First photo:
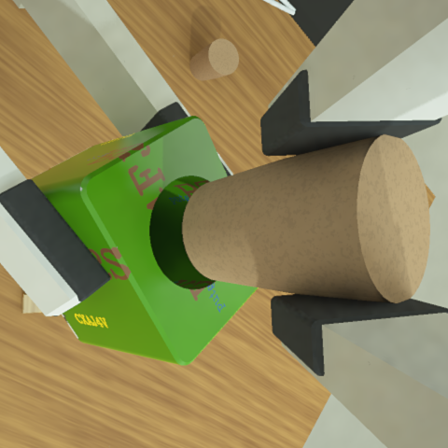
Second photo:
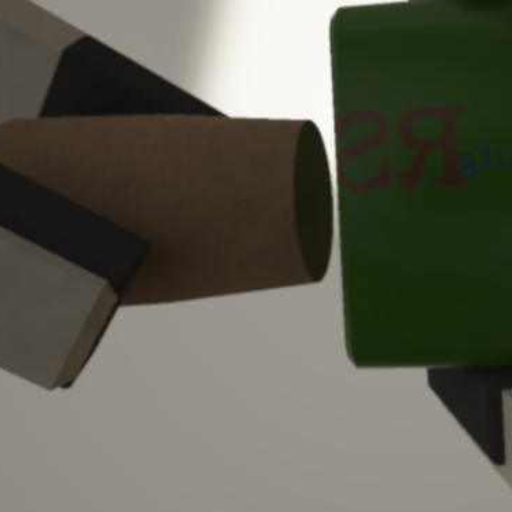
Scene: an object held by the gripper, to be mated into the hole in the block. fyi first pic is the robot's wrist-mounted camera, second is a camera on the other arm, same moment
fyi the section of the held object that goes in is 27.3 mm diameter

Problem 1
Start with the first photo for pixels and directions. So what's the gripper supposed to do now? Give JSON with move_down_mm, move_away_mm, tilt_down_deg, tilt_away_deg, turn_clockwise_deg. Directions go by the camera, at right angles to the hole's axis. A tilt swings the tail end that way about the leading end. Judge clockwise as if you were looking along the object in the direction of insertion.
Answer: {"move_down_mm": 0.1, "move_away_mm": -0.1, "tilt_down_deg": 1, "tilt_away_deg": 0, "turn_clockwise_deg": 0}
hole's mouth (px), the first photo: [196, 232]
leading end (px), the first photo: [220, 230]
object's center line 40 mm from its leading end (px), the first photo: [381, 219]
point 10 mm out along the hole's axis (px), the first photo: [225, 230]
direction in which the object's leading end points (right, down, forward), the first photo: [-0.75, 0.05, 0.66]
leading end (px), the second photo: [315, 200]
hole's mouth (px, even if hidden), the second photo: [374, 197]
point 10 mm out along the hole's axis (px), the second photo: [305, 200]
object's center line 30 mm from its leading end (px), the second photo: [116, 211]
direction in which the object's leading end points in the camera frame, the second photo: [0.99, -0.05, -0.12]
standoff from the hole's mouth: 8.4 mm
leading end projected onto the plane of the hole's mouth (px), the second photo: [374, 197]
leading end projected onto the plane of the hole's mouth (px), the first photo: [196, 232]
